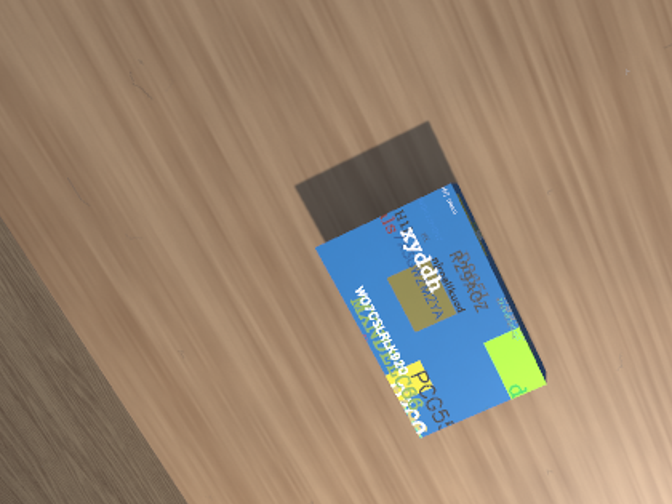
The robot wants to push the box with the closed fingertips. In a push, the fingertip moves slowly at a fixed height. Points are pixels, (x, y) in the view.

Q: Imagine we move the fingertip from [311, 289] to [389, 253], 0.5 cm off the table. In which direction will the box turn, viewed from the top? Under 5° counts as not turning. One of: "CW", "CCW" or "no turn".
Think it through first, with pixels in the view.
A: In the view, it goes mostly right.
The center of mass is at [438, 313].
The push's line passes above the center of mass.
Pushing right, above the center of mass, turns it clockwise.
Answer: CW
